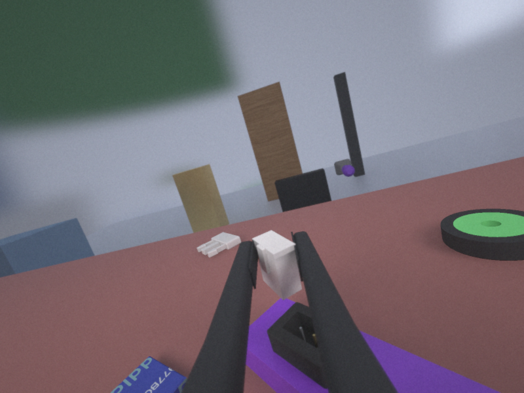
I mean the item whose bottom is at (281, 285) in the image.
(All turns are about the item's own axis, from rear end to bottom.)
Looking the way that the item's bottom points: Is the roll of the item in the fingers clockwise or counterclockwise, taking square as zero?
Counterclockwise
